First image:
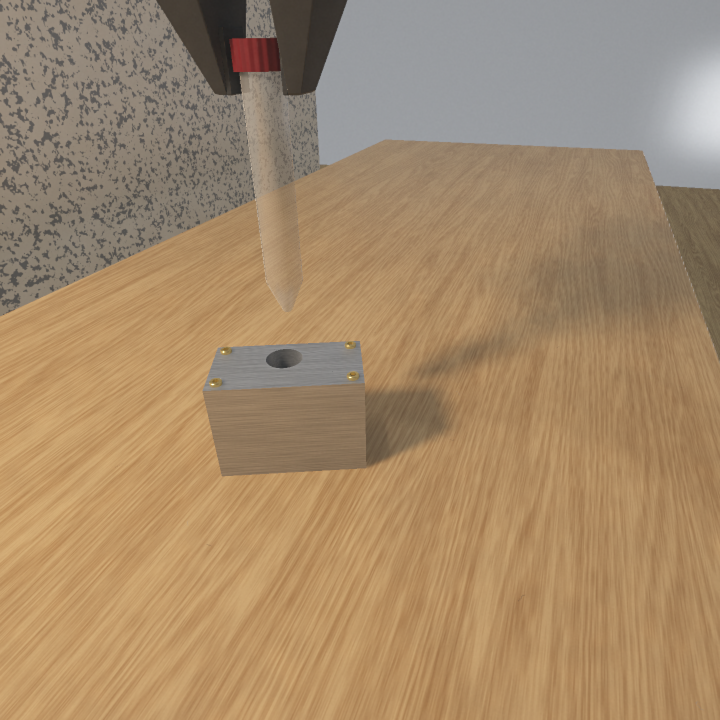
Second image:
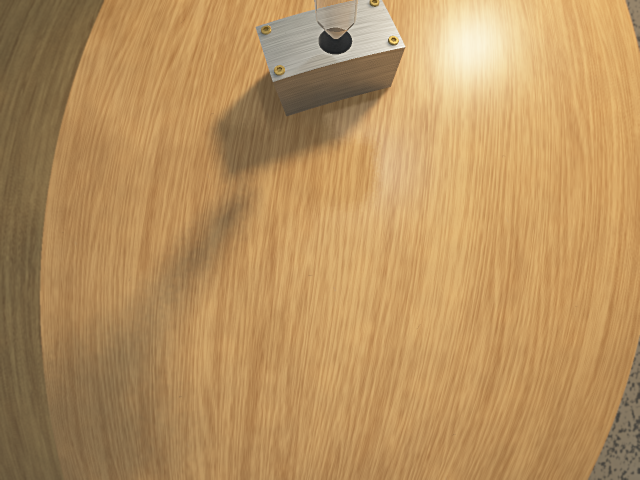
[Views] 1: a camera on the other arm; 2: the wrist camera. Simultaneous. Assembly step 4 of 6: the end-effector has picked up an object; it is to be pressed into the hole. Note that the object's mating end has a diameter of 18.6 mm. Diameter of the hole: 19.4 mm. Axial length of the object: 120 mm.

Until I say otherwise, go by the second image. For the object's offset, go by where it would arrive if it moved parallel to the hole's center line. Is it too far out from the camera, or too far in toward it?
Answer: Too far in toward the camera, 12 mm.
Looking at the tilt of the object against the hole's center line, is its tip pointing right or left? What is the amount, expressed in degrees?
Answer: 0°
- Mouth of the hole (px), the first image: (284, 358)
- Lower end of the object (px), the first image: (287, 310)
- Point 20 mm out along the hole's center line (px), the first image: (280, 324)
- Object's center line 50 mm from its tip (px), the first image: (277, 214)
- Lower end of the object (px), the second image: (336, 35)
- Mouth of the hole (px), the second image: (335, 40)
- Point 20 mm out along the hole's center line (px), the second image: (335, 20)
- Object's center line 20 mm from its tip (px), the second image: (336, 12)
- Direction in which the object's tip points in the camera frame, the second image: [0.04, 0.00, 1.00]
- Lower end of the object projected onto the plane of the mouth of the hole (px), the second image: (335, 57)
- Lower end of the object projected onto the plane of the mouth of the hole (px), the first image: (291, 347)
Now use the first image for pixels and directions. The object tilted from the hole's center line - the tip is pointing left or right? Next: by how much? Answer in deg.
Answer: 0°
